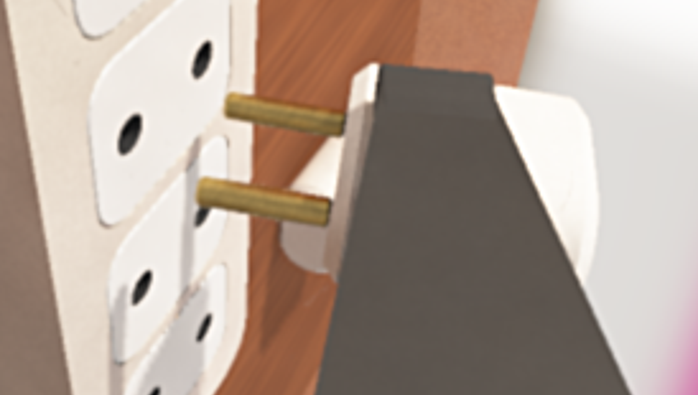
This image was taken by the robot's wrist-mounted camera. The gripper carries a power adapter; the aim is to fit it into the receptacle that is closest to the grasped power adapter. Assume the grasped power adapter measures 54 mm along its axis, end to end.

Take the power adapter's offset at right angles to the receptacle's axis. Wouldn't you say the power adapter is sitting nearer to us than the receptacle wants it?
No
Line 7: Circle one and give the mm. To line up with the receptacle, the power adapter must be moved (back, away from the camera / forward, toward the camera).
Forward, toward the camera, 4.7 mm
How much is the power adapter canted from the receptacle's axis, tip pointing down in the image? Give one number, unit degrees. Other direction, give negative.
11.8
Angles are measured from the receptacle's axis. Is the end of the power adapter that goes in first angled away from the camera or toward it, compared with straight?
toward
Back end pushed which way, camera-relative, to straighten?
Toward the camera.
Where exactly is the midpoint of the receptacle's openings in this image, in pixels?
(168, 95)
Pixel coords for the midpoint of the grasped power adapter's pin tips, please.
(211, 145)
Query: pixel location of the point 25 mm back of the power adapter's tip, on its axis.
(381, 174)
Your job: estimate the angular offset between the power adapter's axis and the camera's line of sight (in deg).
82.6
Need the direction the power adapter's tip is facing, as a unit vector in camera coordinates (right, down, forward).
[-0.99, -0.17, -0.01]
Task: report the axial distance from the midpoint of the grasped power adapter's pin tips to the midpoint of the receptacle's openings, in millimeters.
7.1
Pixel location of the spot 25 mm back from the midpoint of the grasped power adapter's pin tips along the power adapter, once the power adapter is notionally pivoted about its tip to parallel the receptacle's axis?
(368, 207)
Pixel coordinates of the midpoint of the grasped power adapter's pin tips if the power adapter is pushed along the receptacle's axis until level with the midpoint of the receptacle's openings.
(169, 128)
